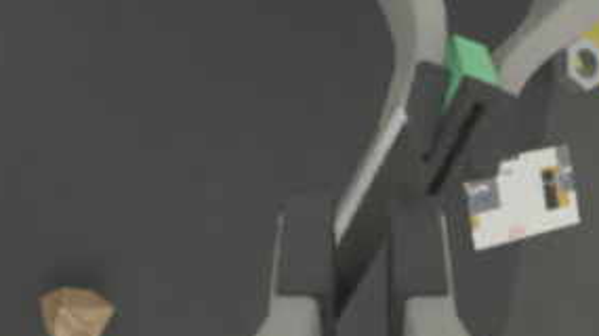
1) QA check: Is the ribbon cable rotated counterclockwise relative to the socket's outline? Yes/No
No
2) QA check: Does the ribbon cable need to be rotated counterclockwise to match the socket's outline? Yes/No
Yes
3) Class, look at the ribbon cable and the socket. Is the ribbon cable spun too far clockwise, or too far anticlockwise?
clockwise
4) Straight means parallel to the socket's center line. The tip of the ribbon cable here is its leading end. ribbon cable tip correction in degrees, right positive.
5
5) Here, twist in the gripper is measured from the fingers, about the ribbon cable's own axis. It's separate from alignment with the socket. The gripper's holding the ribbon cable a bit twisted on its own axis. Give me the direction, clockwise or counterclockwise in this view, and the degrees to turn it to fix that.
Counterclockwise, 27°
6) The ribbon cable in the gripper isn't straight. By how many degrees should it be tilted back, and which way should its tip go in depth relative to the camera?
10°, tip toward the camera
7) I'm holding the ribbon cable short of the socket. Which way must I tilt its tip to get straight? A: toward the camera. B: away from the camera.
A
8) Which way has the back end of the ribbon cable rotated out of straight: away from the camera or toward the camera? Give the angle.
Toward the camera, 10°
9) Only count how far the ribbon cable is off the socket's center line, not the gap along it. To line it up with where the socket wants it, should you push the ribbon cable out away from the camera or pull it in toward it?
Push out
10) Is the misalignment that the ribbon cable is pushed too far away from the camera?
No
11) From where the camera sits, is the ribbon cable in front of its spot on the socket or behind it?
in front
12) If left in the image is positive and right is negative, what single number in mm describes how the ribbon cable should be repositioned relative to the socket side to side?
-14.7 mm
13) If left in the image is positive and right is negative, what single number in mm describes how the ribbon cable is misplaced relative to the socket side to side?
+14.7 mm
